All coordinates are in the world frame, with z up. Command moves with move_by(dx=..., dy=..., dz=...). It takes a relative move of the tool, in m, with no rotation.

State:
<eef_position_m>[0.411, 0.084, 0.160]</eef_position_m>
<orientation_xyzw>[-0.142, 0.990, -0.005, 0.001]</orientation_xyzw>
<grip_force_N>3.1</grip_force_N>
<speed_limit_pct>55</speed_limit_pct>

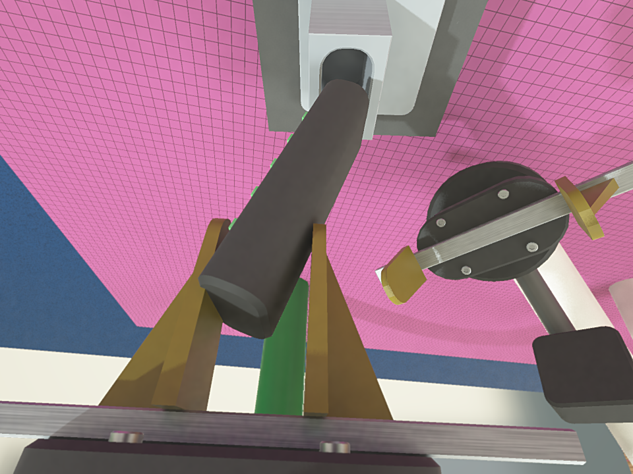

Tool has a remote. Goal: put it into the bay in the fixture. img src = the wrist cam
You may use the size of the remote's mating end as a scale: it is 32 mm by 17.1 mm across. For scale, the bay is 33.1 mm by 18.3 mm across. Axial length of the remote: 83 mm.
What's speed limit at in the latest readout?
55%
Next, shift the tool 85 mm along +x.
move_by(dx=0.085, dy=0.000, dz=0.000)
